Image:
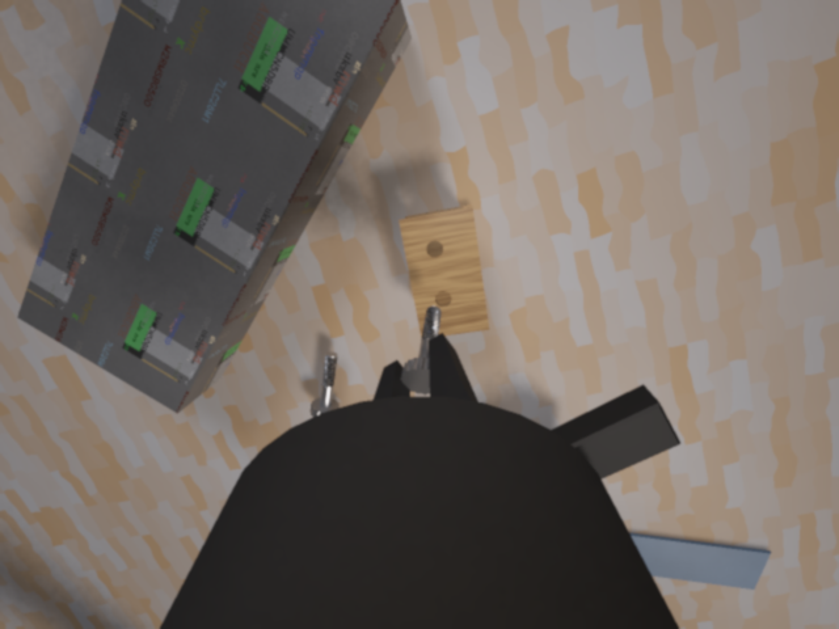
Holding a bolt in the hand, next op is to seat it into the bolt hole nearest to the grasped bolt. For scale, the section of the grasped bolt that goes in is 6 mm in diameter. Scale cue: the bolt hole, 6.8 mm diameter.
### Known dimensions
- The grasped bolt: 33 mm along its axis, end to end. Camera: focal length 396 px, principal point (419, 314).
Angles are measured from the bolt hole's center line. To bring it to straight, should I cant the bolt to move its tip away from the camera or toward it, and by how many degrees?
Tip away from the camera, 27°

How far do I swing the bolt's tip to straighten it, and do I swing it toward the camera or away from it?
27°, away from the camera

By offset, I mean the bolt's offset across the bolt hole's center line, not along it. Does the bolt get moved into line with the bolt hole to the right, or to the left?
right

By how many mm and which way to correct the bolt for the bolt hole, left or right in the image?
3 mm right

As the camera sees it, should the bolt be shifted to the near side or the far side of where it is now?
the near side
